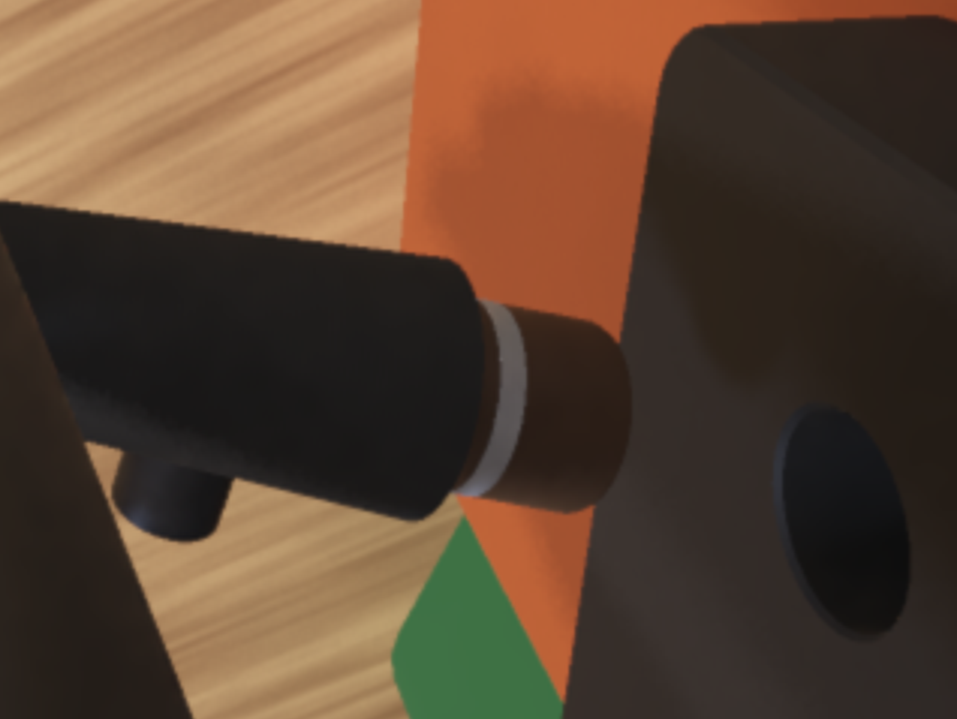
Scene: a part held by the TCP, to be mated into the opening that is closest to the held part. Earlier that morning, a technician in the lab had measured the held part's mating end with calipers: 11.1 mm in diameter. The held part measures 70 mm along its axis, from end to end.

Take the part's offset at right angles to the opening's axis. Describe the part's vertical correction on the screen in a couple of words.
Move it down

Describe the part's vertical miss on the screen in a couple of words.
Too far up

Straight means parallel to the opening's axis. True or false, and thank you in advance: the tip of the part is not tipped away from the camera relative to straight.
False

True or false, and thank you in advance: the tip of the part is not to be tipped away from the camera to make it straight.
True

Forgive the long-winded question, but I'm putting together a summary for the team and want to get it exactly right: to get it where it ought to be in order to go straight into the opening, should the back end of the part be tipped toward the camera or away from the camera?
Away

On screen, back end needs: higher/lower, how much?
Lower, 11.9°

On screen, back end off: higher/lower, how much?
Higher, 11.9°

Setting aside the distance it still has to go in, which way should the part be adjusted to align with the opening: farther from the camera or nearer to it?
Nearer

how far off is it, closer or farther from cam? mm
farther, 4.0 mm
